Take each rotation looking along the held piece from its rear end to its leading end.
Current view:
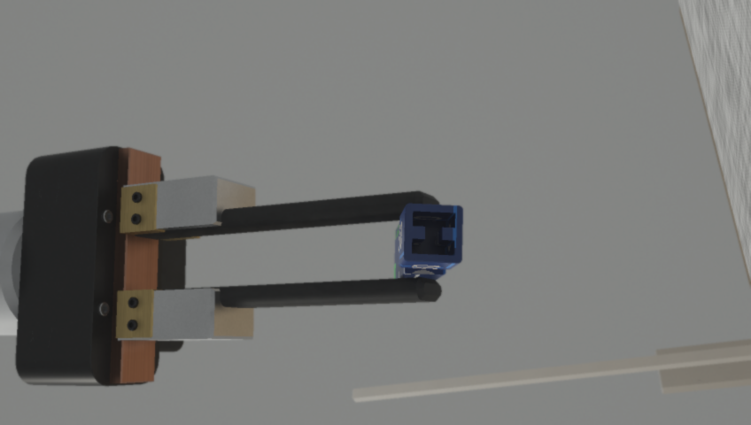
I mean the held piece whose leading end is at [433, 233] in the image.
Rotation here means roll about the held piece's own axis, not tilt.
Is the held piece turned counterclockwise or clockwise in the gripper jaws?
counterclockwise
